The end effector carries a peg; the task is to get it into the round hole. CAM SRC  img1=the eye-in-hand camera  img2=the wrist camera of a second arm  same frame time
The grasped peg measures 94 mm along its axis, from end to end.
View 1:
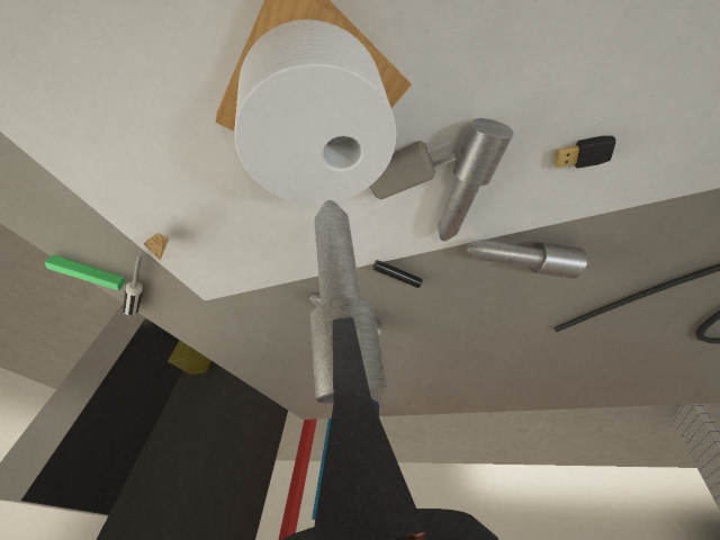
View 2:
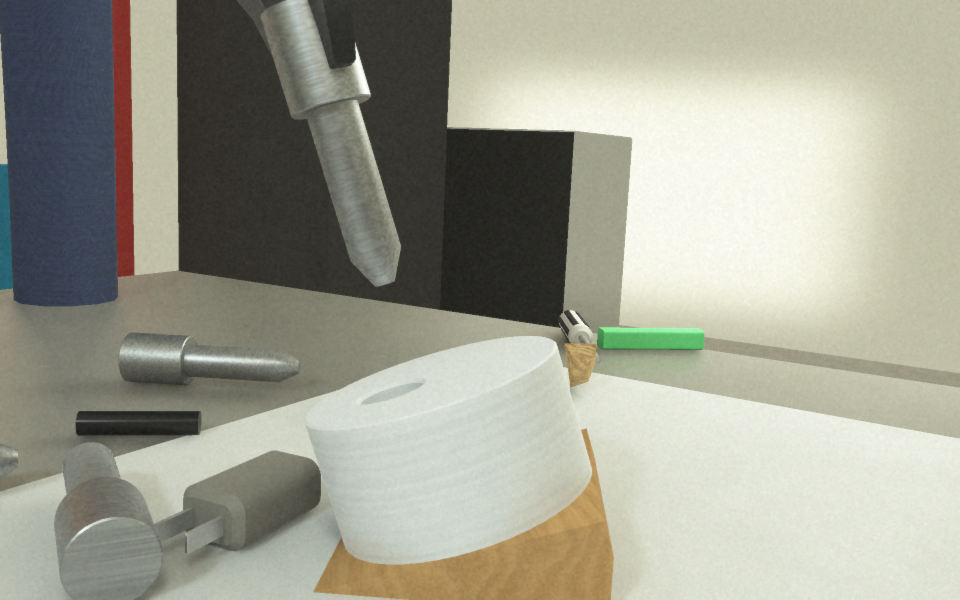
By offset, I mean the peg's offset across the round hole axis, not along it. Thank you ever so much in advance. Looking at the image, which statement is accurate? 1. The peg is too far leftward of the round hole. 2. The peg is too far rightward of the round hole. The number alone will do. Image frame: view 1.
1
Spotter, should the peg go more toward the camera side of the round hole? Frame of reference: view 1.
Yes
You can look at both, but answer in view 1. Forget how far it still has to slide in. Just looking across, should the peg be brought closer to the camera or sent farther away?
closer
